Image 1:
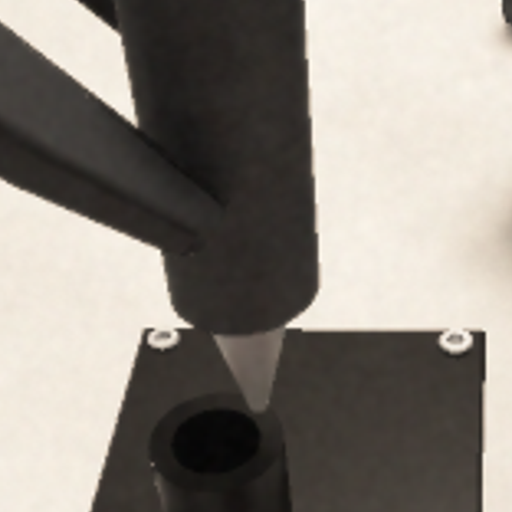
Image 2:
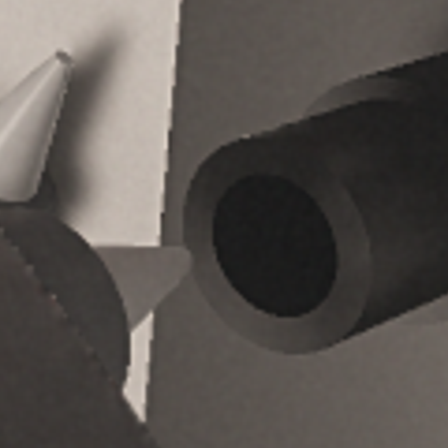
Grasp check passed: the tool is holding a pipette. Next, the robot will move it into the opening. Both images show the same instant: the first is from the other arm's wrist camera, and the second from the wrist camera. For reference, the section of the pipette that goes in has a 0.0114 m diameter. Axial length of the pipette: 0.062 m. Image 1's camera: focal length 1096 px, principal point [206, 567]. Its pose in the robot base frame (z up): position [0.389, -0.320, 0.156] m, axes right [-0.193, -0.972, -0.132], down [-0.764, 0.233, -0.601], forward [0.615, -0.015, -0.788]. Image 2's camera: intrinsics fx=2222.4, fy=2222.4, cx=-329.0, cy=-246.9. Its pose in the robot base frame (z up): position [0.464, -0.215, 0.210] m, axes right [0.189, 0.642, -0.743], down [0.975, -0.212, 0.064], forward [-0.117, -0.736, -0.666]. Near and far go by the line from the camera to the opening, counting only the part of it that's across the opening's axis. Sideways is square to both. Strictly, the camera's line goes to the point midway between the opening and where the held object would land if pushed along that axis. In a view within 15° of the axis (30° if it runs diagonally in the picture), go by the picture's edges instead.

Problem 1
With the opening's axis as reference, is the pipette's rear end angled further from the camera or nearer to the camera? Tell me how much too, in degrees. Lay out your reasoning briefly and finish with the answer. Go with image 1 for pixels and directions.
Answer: Tip at [258, 406]
30 mm back along its center line: [233, 201]
If it were straight, that would be at [232, 207]
The difference has a component of 5.3 px further from the camera
At about 5.45 px/mm, that's 5.3 / 5.45 = 1.0 mm
Its rear end leans asin(1.0 / 30) = 2° that way, so its tip points nearer to the camera
So: Further, 2 deg
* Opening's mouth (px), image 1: [215, 440]
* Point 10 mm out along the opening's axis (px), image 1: [205, 385]
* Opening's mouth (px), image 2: [273, 245]
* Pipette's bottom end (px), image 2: [181, 259]
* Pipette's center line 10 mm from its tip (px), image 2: [108, 290]
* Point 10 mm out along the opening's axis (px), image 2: [203, 271]
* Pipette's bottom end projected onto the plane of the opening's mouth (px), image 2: [211, 248]
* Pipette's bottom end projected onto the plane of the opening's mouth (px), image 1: [261, 429]
